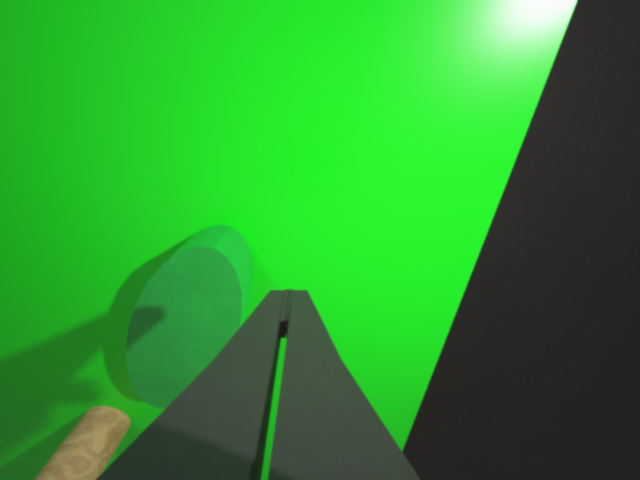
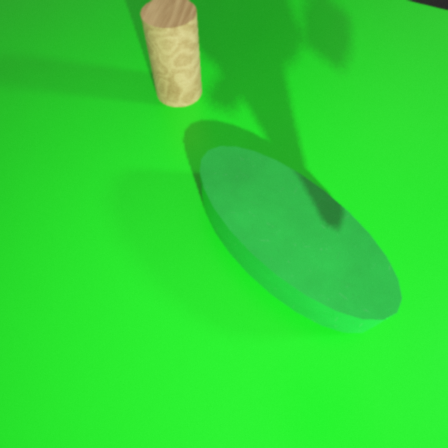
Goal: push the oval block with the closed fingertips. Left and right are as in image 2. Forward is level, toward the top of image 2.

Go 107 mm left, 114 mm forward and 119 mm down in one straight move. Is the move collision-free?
No.
